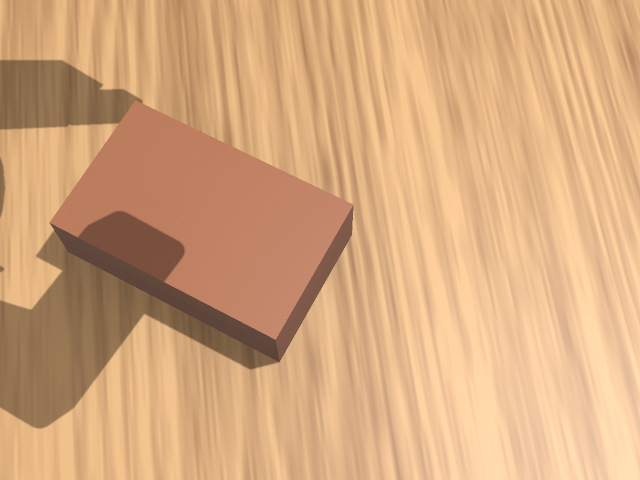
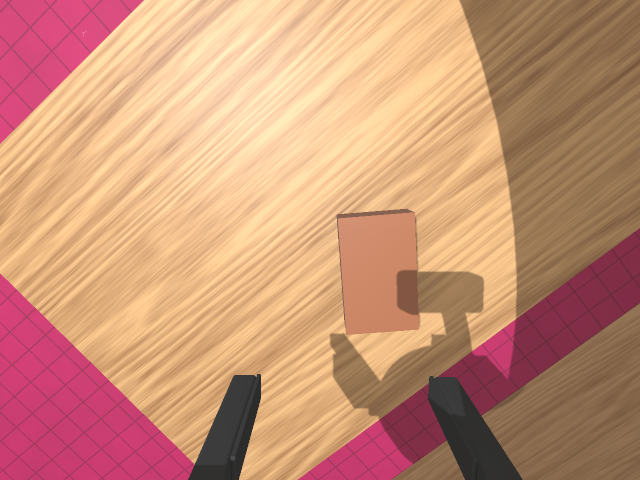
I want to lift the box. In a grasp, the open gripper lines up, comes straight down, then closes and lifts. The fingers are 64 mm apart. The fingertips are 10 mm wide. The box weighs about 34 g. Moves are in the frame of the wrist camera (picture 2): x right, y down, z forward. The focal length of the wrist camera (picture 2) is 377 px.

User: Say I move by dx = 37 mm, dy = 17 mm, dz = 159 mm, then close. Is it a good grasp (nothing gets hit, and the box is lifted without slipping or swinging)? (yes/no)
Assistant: no
